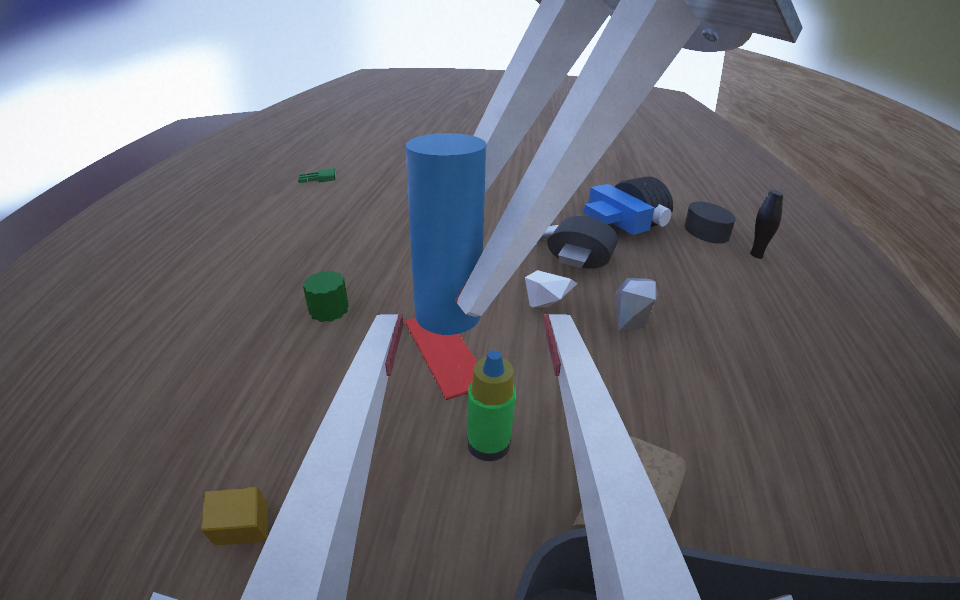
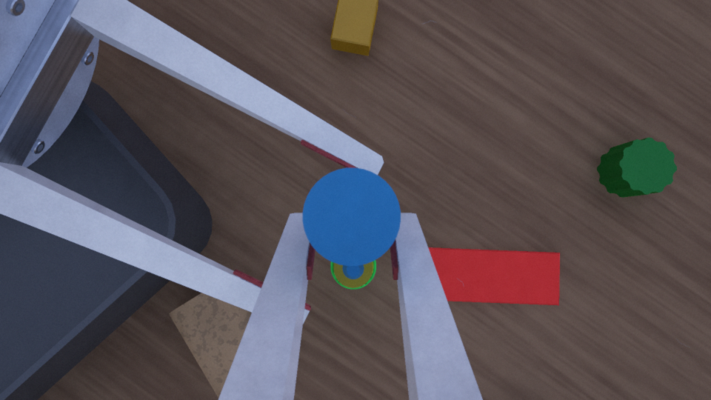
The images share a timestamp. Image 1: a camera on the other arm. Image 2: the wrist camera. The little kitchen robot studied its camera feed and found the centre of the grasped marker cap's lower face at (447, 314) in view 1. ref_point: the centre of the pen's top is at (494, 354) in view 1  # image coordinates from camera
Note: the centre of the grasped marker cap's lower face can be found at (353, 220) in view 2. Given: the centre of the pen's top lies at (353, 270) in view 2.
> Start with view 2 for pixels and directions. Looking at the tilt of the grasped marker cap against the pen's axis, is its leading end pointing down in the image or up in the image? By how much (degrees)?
0.0 deg
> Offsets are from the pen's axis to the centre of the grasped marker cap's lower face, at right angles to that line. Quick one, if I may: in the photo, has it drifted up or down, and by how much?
Up, 17 mm
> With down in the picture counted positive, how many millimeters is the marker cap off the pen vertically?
-17 mm
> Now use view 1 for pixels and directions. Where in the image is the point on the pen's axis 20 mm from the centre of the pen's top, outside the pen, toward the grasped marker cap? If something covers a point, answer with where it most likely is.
(497, 308)
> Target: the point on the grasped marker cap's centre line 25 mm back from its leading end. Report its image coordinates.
(446, 241)
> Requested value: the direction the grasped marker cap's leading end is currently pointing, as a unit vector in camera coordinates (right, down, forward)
[-0.02, 0.81, 0.59]
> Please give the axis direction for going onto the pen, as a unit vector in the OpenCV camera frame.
[-0.02, 0.81, 0.59]
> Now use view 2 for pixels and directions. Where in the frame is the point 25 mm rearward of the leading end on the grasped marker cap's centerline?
(352, 219)
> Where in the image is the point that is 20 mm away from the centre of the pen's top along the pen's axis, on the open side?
(352, 275)
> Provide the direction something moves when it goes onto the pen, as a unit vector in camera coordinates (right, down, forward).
[0.00, 0.06, 1.00]
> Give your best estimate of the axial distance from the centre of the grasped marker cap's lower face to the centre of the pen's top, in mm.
23
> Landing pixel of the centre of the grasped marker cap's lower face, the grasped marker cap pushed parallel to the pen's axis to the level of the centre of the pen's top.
(353, 221)
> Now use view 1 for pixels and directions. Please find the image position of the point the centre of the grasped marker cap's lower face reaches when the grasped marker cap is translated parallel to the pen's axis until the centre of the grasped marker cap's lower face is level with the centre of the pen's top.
(449, 369)
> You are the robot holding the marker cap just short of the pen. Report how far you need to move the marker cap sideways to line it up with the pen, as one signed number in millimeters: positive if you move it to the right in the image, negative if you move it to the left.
+15 mm
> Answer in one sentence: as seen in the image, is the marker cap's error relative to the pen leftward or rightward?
Its error is leftward.
